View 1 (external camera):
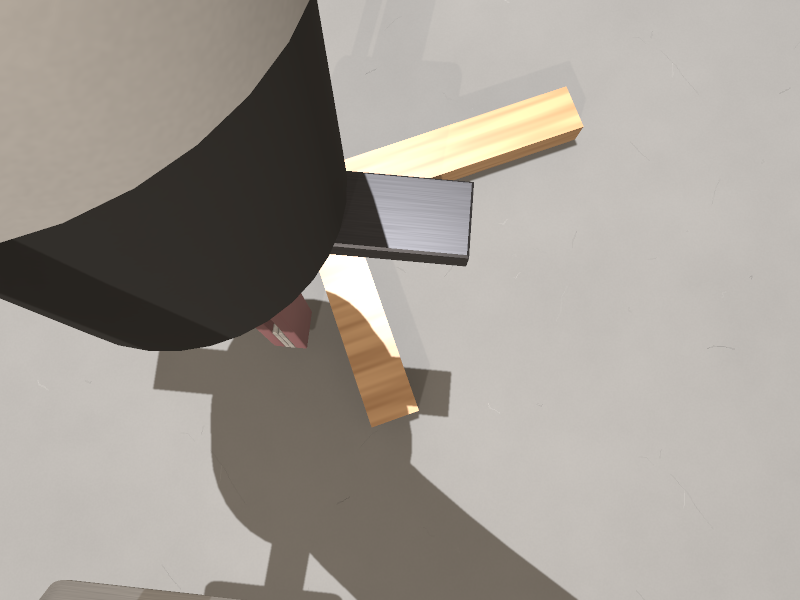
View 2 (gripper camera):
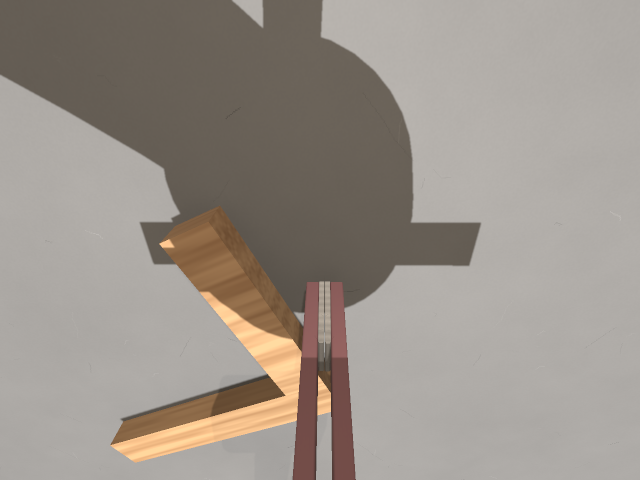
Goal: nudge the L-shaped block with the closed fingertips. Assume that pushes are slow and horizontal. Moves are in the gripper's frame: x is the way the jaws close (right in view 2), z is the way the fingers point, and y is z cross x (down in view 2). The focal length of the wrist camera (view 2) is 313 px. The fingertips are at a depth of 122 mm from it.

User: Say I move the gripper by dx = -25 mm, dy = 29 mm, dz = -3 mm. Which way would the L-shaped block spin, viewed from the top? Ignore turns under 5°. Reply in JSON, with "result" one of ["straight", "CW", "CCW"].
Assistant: {"result": "straight"}

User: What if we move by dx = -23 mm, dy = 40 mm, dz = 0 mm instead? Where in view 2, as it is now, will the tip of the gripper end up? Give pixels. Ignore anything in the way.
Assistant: (274, 357)

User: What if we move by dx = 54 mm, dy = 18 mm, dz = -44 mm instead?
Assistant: (501, 443)
